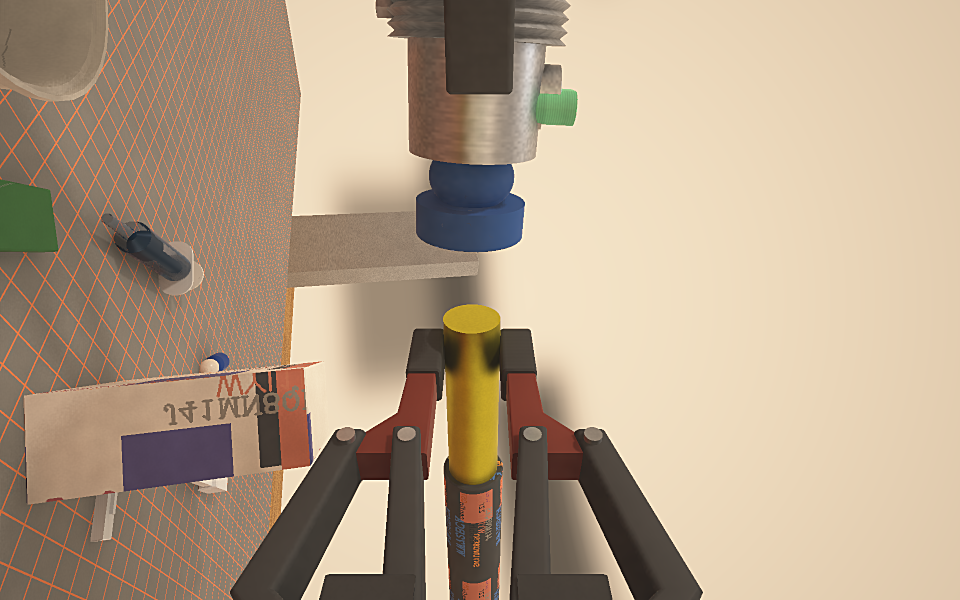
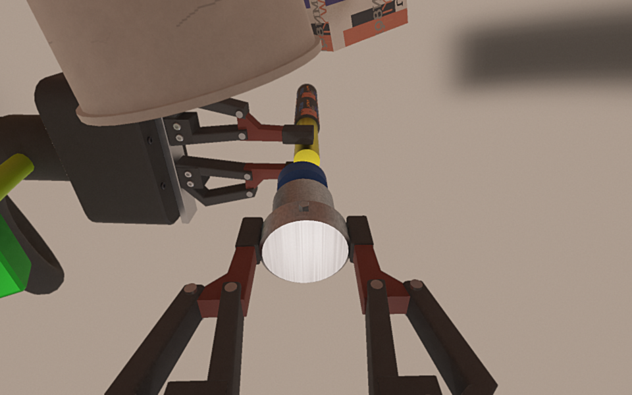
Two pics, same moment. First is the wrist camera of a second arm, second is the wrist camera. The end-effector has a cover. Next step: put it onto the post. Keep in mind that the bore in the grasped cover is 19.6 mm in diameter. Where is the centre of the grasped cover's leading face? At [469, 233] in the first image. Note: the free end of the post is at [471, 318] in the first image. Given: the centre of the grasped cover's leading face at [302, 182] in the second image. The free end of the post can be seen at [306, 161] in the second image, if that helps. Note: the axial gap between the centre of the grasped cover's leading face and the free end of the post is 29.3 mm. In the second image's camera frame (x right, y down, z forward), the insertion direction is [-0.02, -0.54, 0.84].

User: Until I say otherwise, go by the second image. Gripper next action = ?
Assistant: Swing the cover's rear end 2° left and 3° toward the camera, pivoting on its leading end. Shift the cover 2.8 mm right. Then guide it straight on.

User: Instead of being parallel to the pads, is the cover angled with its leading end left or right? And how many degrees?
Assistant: Left, 2°

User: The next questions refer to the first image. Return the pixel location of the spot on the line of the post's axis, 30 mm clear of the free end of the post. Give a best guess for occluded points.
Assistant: [471, 228]

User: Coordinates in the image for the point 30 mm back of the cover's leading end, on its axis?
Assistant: [473, 122]

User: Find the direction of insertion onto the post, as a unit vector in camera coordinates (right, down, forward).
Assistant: [0.00, 0.88, 0.47]

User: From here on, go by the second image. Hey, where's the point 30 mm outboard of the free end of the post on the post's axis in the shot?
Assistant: [306, 183]

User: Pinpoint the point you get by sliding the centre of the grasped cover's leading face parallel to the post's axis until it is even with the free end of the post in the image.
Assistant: [302, 161]

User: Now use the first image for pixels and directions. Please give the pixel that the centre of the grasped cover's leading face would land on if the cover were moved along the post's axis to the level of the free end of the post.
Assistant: [470, 322]

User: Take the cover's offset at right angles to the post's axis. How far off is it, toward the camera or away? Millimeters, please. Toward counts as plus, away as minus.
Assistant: +2.7 mm

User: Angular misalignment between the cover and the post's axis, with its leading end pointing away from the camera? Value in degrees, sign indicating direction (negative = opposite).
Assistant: -2

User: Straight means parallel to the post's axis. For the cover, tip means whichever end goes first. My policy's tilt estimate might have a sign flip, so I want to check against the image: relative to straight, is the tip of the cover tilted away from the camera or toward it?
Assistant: The tip is tilted toward the camera.
